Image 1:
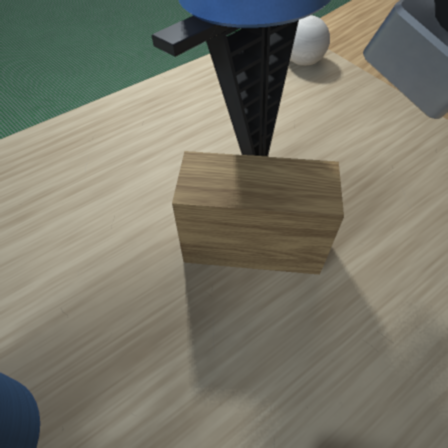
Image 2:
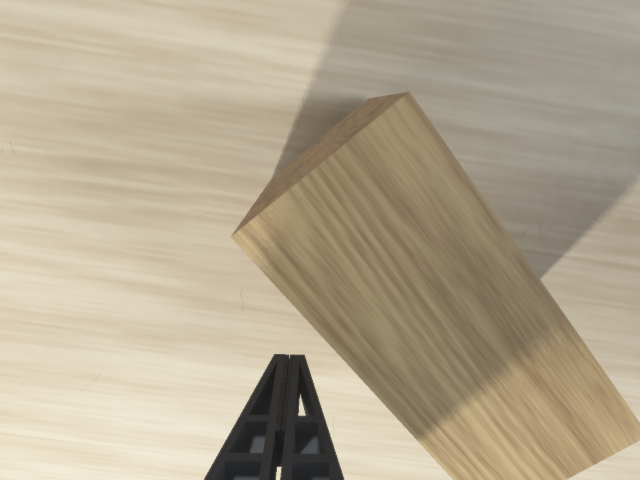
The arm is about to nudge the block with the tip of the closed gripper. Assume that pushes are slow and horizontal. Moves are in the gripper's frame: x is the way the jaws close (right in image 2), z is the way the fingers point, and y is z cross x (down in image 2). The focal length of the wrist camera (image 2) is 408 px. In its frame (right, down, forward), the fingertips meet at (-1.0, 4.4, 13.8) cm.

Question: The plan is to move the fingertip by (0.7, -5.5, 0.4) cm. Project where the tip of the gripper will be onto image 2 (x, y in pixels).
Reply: (311, 212)

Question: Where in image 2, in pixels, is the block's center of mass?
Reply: (420, 280)

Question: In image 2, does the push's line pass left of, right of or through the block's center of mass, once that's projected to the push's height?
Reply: Left of it

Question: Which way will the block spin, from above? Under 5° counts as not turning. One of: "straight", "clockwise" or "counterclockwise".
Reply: clockwise

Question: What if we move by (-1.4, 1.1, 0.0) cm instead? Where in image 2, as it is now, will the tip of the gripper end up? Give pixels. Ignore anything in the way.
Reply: (251, 395)

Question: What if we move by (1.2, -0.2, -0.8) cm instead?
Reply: (326, 381)
